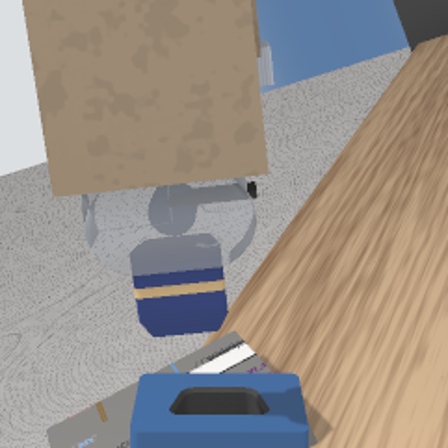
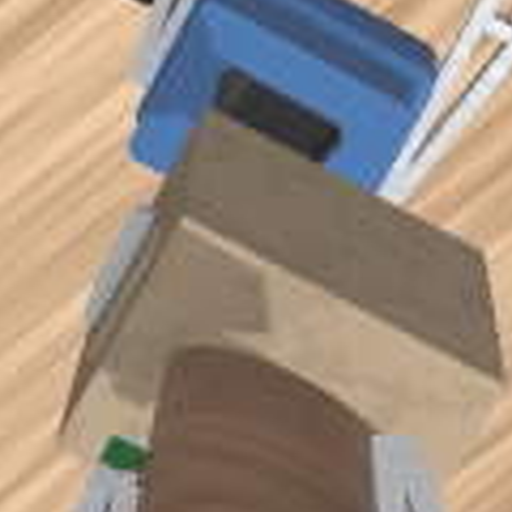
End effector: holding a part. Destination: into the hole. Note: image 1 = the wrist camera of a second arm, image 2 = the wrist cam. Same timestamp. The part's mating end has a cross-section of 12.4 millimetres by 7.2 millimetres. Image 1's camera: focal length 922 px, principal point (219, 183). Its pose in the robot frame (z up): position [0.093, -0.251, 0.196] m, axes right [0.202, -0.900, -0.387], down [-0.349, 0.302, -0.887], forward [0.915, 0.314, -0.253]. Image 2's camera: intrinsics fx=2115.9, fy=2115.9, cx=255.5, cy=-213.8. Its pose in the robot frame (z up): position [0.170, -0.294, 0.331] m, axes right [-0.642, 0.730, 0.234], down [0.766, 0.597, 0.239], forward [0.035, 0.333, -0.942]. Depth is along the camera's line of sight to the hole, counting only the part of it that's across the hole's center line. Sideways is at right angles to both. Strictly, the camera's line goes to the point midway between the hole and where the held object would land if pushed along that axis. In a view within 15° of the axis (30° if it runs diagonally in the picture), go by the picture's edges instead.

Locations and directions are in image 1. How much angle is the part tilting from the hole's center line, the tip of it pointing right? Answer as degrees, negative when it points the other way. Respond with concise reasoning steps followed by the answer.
Tip at (186, 327)
30 mm back along its center line: (159, 119)
If it were straight, that would be at (185, 117)
The difference has a component of 25.2 px left
At about 7.45 px/mm, that's 25.2 / 7.45 = 3.4 mm
Its rear end leans asin(3.4 / 30) = 7° that way, so its tip points right
So: 7
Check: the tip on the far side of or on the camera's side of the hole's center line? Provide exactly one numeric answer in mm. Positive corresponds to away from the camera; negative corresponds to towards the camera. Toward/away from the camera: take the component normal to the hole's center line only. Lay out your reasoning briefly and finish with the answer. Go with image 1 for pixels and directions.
Image 1: tip at (186, 327), hole at (219, 400)
Image 2: tip at (294, 185), hole at (268, 132)
Let g be the gap along the axis, d the offset away from image 1's camera, and s the offset to the right in image 1
s ≈ -4.6 mm
In image 1 it looks 10.2 mm out along the axis: 0.9 g + 0.44 d + 0.01 s = 10.2
In image 2 it looks 3.4 mm out along the axis: 0.3 g + 0.95 d - 0.02 s = 3.4
Solving: g = 11.4 mm, d = -0.1 mm
So: -0.1
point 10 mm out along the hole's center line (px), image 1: (219, 335)
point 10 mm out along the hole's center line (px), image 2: (254, 160)
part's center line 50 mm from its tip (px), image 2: (278, 421)
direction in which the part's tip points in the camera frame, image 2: [0.04, -0.17, 0.99]
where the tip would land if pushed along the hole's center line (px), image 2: (308, 152)
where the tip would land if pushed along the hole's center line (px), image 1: (187, 401)
